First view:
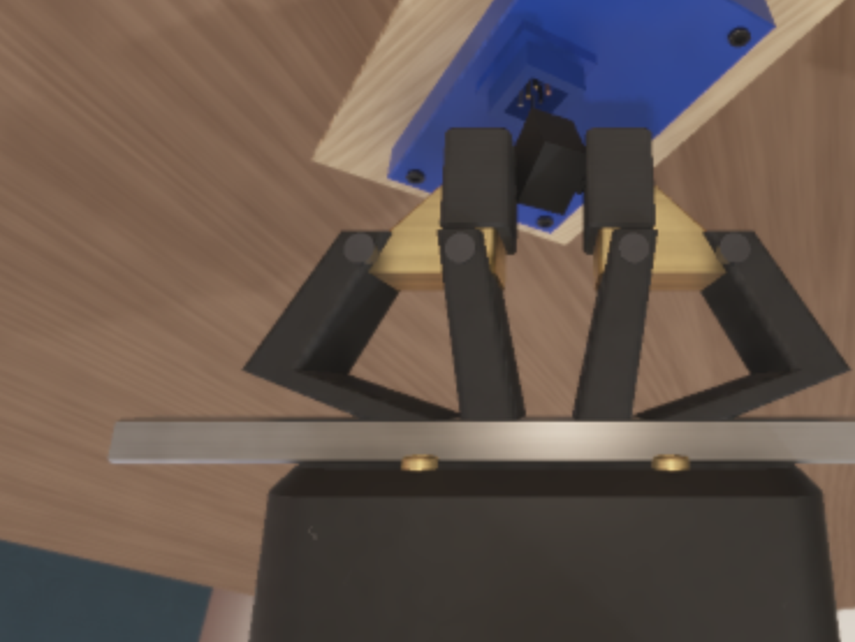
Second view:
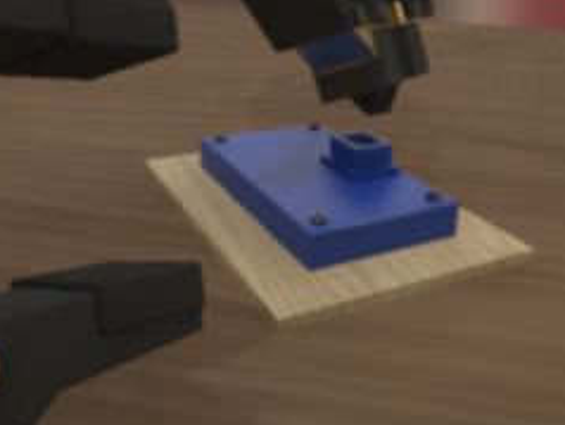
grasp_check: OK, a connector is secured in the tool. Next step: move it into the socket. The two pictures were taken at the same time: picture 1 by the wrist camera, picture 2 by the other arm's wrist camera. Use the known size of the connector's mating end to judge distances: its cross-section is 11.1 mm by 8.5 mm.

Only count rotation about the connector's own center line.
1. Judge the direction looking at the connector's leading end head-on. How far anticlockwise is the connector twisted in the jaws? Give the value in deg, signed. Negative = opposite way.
+24
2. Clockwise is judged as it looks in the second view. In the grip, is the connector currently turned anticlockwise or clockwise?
clockwise
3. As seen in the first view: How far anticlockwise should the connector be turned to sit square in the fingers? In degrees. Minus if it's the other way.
+24
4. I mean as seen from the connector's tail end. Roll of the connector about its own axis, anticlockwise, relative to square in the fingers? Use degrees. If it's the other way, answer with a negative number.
-24
